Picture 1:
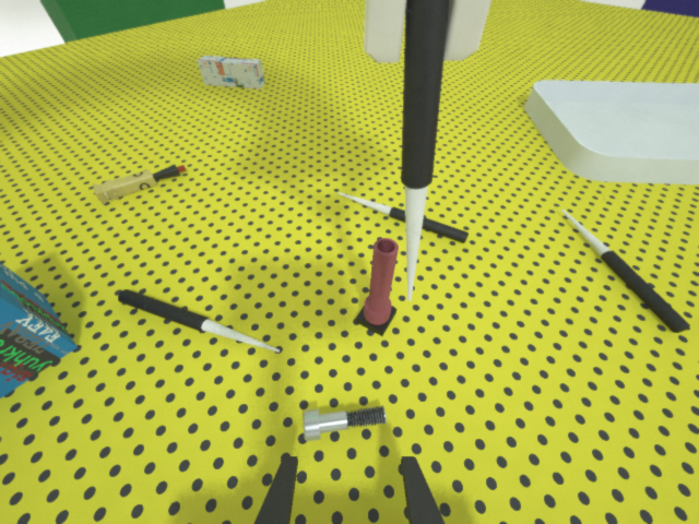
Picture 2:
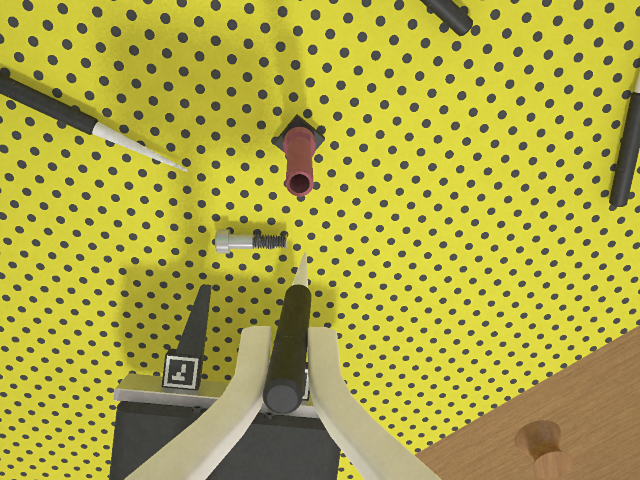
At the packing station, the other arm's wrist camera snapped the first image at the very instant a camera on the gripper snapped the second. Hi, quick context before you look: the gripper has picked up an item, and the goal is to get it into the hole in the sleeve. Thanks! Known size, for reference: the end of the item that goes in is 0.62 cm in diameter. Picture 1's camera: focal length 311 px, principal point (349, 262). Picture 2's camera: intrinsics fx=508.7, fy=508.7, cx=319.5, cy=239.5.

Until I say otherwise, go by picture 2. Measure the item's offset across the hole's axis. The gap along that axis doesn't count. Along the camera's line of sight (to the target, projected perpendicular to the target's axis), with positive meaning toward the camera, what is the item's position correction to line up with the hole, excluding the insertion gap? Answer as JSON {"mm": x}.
{"mm": 28.8}

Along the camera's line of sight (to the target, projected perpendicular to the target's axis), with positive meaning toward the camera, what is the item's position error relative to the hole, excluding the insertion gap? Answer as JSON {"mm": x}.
{"mm": -28.8}

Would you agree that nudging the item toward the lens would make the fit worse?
No

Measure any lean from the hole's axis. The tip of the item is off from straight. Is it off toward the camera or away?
away

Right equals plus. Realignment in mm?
-1.7 mm

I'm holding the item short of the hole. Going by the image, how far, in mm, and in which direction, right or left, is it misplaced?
1.7 mm, right

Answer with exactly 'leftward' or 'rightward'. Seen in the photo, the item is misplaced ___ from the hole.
rightward

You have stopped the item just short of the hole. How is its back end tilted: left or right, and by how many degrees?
Left, 3°

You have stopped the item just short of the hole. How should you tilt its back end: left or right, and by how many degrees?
Right, 3°

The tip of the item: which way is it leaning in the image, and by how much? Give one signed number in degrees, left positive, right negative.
-3°
